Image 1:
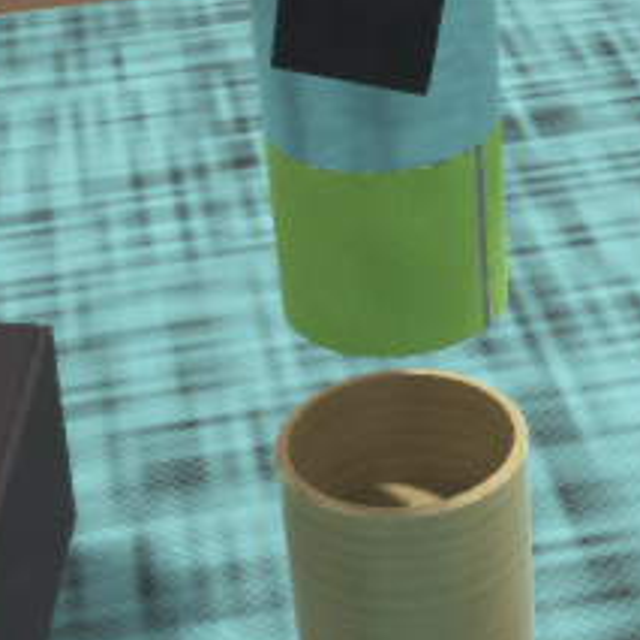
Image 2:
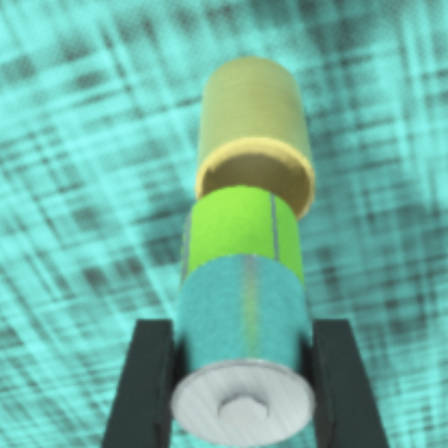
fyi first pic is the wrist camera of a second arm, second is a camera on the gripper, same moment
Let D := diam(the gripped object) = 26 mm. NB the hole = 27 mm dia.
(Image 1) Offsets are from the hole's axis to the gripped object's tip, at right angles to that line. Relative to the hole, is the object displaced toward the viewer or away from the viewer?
Away from the viewer

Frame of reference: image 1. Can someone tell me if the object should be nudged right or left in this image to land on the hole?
It should be nudged left.
